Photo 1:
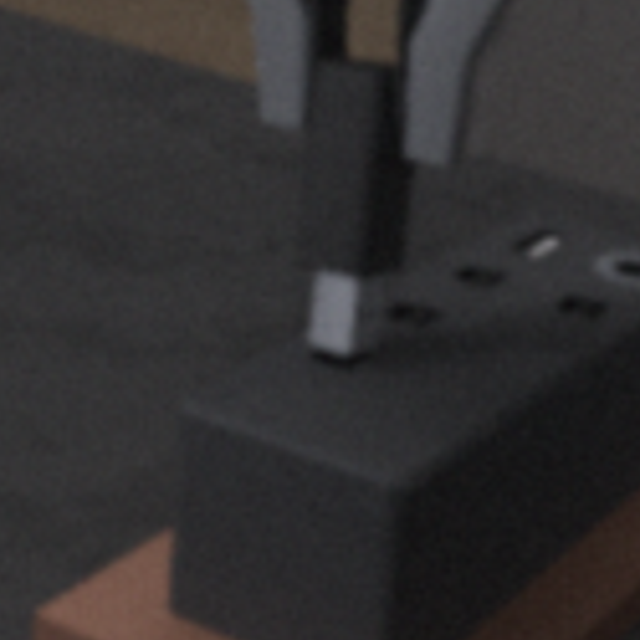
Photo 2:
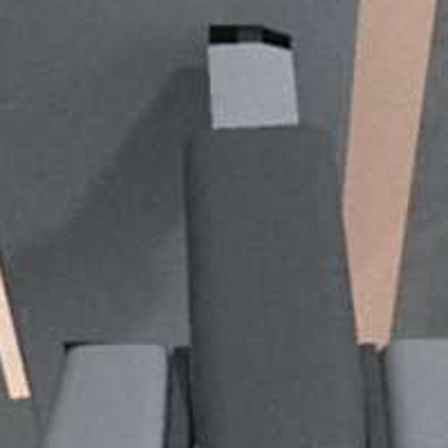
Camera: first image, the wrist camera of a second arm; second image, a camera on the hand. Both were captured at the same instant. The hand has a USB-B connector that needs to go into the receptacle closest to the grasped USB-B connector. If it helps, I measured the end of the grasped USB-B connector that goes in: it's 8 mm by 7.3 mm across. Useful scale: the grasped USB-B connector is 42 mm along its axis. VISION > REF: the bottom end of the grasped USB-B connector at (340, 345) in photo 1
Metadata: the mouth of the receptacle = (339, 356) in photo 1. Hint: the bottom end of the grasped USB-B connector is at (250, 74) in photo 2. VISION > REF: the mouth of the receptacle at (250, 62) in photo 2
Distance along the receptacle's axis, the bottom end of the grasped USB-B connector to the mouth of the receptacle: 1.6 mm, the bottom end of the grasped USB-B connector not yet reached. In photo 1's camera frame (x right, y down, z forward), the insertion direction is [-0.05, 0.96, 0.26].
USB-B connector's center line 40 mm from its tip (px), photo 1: (369, 77)
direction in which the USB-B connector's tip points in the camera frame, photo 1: [-0.10, 0.99, 0.11]
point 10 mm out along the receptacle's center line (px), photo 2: (250, 134)
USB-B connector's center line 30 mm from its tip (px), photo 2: (272, 356)
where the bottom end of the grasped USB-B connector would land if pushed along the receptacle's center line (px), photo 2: (250, 63)
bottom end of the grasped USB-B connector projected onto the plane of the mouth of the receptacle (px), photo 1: (339, 356)

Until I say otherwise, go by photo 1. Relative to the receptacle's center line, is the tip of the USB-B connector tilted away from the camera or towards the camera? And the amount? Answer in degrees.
towards, 8.9°

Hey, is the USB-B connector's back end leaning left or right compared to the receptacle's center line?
right

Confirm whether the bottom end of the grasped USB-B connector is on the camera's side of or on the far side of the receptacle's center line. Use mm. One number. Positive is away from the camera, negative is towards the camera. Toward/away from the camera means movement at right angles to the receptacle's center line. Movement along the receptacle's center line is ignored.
0.0

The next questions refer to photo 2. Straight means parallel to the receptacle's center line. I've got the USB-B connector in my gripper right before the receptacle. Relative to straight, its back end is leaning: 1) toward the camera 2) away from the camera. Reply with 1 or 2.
2
